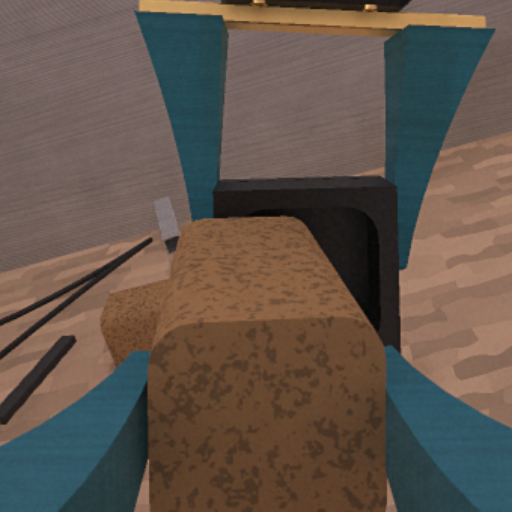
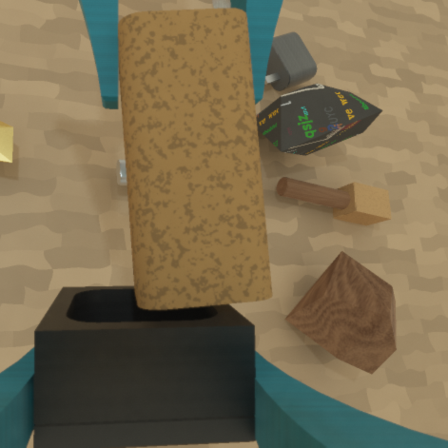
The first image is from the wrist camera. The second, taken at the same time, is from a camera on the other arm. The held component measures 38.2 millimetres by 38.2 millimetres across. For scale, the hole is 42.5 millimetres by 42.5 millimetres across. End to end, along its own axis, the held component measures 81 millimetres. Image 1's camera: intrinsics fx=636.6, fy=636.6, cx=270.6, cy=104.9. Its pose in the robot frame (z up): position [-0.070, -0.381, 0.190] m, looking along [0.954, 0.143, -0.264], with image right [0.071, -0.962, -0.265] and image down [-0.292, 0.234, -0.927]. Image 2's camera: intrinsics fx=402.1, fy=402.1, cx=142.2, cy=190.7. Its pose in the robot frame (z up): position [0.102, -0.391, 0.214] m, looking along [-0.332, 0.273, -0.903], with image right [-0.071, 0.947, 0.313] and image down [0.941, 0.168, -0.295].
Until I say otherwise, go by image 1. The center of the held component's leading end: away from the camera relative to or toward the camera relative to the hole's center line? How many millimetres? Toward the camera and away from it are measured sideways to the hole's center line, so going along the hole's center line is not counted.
Toward, 1.7 mm

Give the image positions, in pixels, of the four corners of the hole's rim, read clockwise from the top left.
x=232, y=210, x=378, y=206, x=381, y=351, x=236, y=355

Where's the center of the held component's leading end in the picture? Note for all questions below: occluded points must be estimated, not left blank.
x=245, y=283

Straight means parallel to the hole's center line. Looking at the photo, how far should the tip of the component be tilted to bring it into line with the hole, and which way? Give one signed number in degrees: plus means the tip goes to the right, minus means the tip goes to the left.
4°

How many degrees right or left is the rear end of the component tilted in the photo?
4° right.

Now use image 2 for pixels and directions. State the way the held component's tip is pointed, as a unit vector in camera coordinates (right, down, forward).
[0.07, 1.00, -0.06]

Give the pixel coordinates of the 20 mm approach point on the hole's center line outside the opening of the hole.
x=139, y=237

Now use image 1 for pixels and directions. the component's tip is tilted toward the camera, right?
yes

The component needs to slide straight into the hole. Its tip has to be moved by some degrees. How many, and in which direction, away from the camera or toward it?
2 degrees, away from the camera.

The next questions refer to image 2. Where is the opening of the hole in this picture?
x=139, y=302

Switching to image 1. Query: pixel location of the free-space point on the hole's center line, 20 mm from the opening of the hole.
x=313, y=302

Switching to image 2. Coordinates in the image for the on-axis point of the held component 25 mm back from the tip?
x=190, y=212

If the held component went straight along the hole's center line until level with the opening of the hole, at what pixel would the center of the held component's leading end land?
x=197, y=301

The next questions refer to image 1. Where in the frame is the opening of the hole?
x=307, y=280

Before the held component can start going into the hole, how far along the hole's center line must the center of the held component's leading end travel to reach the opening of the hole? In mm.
2.9 mm

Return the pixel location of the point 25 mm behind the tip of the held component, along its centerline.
x=250, y=314

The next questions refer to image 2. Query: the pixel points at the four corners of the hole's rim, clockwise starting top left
x=76, y=289, x=193, y=287, x=226, y=319, x=61, y=323

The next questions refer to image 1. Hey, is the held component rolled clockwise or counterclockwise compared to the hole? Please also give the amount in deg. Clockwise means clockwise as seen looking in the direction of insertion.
Clockwise, 1 deg

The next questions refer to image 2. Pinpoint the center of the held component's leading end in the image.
x=196, y=292

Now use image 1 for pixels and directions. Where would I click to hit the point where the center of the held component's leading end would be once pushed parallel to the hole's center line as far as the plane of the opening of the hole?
x=245, y=280

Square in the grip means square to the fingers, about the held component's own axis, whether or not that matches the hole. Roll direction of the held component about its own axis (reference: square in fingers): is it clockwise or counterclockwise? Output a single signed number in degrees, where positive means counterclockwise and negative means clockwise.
0
